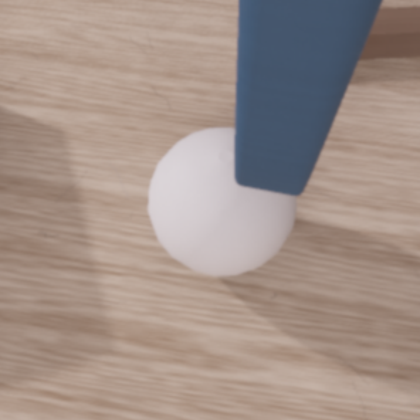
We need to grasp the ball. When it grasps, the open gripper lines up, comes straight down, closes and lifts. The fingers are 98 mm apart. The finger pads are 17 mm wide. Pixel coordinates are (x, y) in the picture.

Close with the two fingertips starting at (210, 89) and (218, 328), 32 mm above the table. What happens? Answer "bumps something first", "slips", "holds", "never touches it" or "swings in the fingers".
holds
